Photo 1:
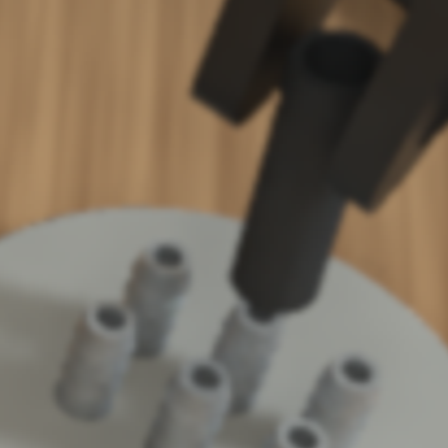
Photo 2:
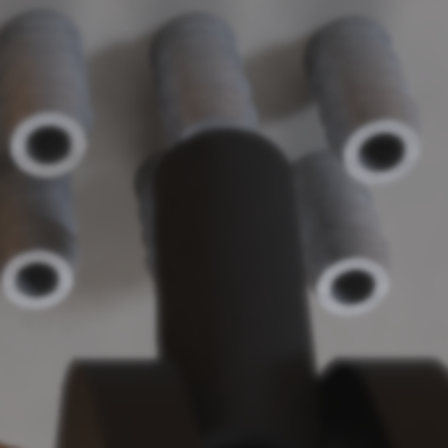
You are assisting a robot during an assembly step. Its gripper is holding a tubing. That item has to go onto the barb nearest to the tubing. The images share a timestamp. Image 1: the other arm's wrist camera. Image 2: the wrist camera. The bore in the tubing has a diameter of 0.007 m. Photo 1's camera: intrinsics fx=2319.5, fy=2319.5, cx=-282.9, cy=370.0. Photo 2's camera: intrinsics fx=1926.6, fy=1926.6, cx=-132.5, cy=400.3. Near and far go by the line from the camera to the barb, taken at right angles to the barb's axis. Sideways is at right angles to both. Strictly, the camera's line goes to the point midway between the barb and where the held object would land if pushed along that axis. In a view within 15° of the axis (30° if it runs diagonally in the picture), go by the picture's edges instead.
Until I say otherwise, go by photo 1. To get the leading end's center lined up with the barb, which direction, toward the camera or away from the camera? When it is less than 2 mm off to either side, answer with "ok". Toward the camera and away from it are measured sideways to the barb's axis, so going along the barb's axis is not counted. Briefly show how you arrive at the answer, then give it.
Photo 1: leading end at x=273, y=283, barb at x=261, y=312
Photo 2: leading end at x=222, y=184, barb at x=214, y=148
Let g be the gap along the axis, d the offset away from photo 1's camera, and s the offset to the right in photo 1
s ≈ 0.0 mm
In photo 1 it looks 3.3 mm out along the axis: 0.68 g + 0.73 d = 3.3
In photo 2 it looks 2.4 mm out along the axis: 0.55 g - 0.84 d + 0.07 s = 2.4
Solving: g = 4.7 mm, d = 0.2 mm
Answer: ok

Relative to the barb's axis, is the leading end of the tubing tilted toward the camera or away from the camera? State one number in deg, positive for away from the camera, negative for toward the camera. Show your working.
If it were straight, the tubing would be seen about 44° from end-on
It's seen about 44° from end-on
Its back end leans 44 - 44 = 0°
Answer: 0
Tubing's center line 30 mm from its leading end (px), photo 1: x=339, y=64
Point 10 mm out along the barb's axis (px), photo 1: x=288, y=250
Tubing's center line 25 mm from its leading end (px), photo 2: x=240, y=428
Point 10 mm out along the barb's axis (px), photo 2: x=233, y=231
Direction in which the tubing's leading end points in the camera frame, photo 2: [0.10, -0.64, 0.76]
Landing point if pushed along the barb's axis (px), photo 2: x=214, y=146
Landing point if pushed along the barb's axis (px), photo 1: x=261, y=311
